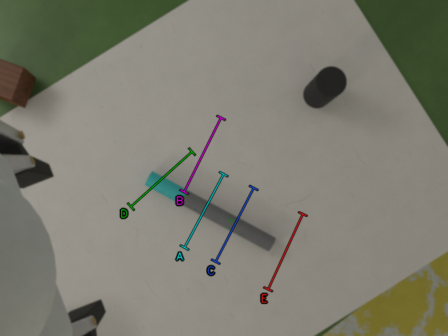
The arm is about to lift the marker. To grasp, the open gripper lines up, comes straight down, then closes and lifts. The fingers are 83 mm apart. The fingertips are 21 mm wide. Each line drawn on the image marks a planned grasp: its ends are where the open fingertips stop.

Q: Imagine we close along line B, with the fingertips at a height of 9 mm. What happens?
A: A finger hits the marker on the way in.
